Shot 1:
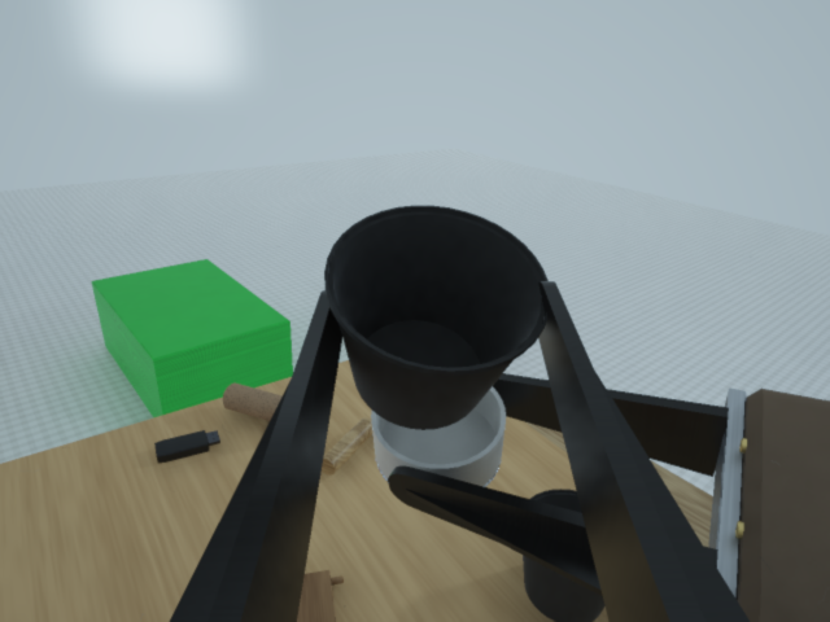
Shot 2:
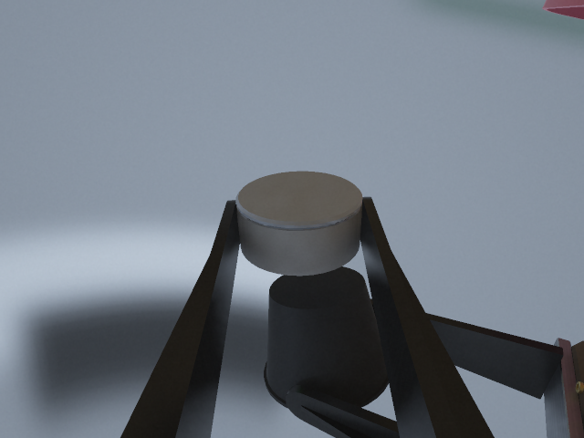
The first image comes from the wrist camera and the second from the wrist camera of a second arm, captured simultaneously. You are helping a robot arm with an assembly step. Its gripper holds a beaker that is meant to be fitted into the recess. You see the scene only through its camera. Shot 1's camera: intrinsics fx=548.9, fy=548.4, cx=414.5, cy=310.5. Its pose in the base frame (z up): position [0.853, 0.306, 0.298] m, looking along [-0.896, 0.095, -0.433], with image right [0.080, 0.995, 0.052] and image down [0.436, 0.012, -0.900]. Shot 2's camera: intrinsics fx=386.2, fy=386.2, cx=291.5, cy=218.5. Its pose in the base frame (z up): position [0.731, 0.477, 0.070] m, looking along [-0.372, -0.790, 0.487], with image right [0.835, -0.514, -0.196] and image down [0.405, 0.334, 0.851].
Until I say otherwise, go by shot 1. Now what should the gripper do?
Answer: Tilt the beaker's rear end 8 degrees to the left and 11 degrees further from the camera, pivoting on its leading end. Move the beaker 7.2 mm to the right and 5.3 mm further from the camera. Then push it straight in.

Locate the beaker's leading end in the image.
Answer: (419, 370)

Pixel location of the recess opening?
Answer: (438, 412)

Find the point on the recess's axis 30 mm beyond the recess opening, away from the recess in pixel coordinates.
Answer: (438, 358)

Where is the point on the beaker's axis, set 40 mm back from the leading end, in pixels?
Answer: (435, 297)

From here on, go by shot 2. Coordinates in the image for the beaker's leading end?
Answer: (316, 284)

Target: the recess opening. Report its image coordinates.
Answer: (299, 240)

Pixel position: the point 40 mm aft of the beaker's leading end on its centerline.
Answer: (325, 352)

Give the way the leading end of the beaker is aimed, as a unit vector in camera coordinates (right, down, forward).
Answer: [-0.13, -0.95, -0.27]

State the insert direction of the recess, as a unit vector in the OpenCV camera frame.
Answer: [-0.03, -0.88, -0.47]

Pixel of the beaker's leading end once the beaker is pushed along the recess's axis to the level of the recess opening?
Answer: (316, 235)

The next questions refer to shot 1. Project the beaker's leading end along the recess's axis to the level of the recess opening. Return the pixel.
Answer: (420, 422)

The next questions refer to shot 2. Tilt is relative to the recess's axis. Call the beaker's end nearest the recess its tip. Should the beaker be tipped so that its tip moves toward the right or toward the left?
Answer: Its tip should move toward the right.

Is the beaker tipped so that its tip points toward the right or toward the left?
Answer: Its tip points toward the left.
